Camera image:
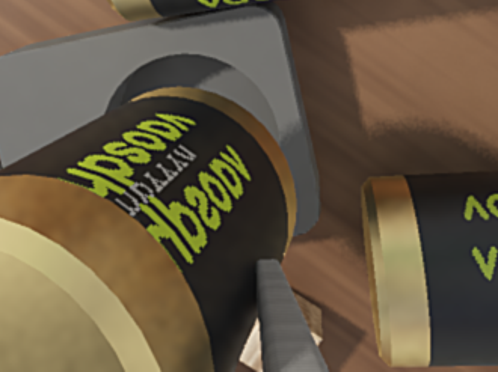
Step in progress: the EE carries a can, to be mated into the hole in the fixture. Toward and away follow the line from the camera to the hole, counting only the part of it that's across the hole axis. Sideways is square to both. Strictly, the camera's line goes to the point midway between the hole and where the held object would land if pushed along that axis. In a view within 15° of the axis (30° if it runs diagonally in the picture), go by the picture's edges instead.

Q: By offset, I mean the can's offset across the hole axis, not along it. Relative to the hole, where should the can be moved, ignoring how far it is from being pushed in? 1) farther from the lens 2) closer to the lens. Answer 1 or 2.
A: 1
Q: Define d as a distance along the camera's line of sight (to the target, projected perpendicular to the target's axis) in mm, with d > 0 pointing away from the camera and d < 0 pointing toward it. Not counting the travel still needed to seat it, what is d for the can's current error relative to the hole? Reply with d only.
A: -4.8
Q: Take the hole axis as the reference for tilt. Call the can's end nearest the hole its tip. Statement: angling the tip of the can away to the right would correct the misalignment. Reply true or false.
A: false
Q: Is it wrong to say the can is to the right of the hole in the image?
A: No
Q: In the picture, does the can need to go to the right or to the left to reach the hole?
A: It needs to go to the left.
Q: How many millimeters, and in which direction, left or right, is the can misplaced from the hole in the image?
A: 5.0 mm, right
